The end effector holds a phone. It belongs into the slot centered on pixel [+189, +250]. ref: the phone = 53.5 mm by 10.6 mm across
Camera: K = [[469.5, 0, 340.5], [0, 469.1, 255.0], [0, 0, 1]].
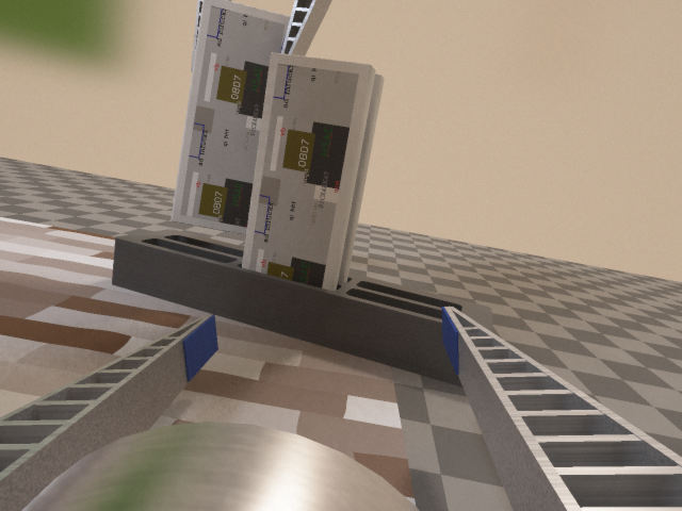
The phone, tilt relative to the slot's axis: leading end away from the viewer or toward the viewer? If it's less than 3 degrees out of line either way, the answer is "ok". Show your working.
If it were straight, the phone would be seen about 79° from end-on
It's seen about 81° from end-on
Its tail end leans 81 - 79 = 2° away from the viewer, so its leading end points toward the viewer
=> ok

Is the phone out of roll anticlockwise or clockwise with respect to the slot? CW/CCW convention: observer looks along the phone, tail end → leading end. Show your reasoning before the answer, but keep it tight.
Across its leading end, its midline runs from (172, 220) to (256, 235)
Matched to the slot, that would run from (179, 218) to (252, 237)
So it's rolled about 24° anticlockwise
=> Anticlockwise

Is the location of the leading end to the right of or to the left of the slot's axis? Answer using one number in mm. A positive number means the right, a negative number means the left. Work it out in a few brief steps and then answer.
Leading end at (215, 228), slot at (189, 250)
Gap along the axis ≈ 9.7 mm
Pushed straight in, it lands at (213, 242)
Its miss has a component of 23.0 px to the right
Scale that way ≈ 1.7 px/mm
Offset = 23.0 / 1.7 = 13.5 mm
=> 13.5

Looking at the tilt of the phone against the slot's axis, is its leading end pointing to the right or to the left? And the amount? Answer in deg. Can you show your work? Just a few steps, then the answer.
Leading end at (215, 228)
50 mm back along its center line: (227, 149)
If it were straight, that would be at (224, 149)
The difference has a component of 3.2 px to the right
At about 1.67 px/mm, that's 3.2 / 1.67 = 1.9 mm
Its tail end leans asin(1.9 / 50) = 2° that way, so its leading end points to the left
=> Left, 2 degrees

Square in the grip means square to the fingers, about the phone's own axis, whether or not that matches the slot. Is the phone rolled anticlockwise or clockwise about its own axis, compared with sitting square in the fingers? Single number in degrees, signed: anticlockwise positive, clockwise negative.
24

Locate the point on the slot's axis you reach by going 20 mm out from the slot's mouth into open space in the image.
(192, 216)

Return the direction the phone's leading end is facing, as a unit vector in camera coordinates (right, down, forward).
[-0.20, 0.96, 0.17]
